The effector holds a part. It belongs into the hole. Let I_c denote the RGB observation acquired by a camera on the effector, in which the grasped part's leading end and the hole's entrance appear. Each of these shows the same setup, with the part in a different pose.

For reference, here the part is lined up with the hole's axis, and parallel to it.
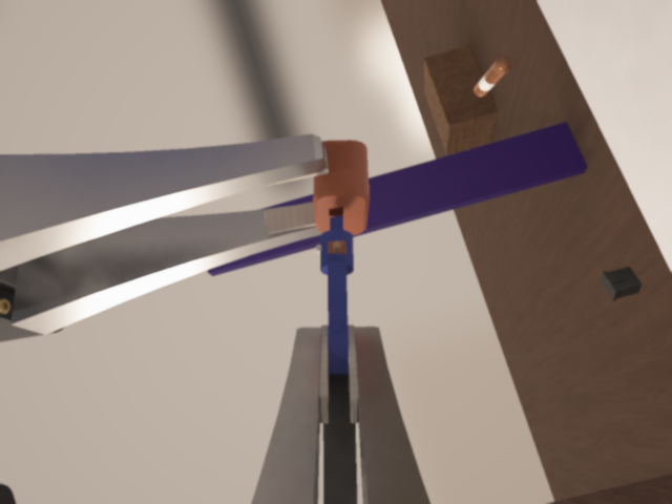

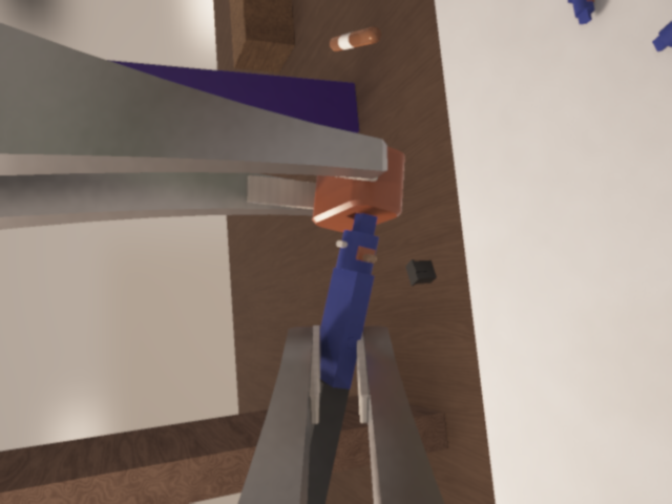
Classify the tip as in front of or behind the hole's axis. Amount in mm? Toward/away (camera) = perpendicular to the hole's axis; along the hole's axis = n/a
in front, 4 mm
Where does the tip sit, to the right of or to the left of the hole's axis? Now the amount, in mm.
right, 2 mm
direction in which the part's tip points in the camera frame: [0.21, -0.98, 0.05]

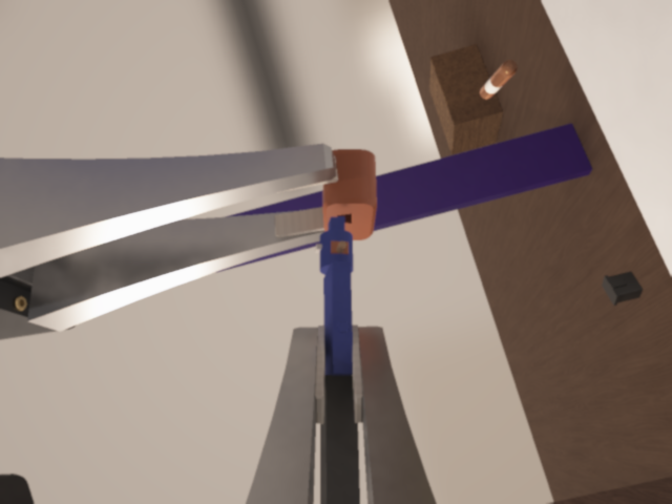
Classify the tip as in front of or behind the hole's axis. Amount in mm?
in front, 5 mm
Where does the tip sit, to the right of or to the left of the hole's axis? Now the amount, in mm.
left, 2 mm
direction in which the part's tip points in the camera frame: [-0.01, -0.92, 0.39]

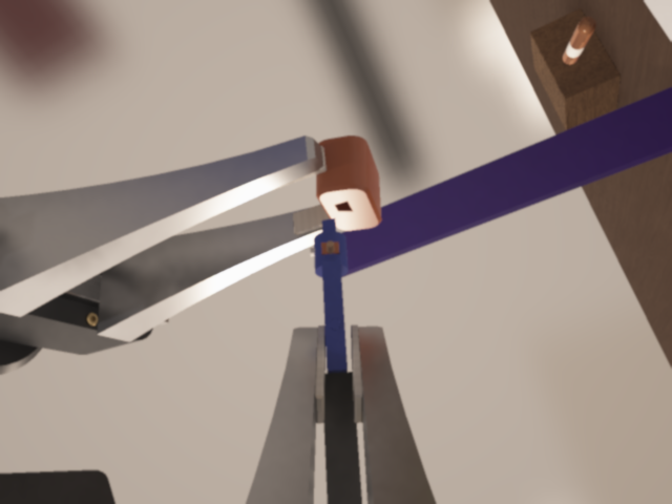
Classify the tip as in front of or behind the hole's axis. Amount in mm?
in front, 2 mm
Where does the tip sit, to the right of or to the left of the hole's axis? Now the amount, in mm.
left, 4 mm
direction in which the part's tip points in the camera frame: [-0.06, -0.89, 0.45]

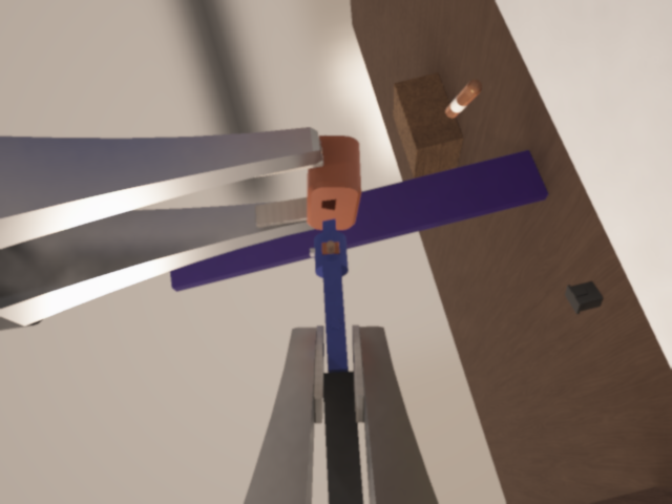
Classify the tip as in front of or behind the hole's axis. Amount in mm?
in front, 1 mm
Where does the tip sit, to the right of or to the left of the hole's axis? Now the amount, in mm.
0 mm
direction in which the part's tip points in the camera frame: [-0.06, -0.89, 0.46]
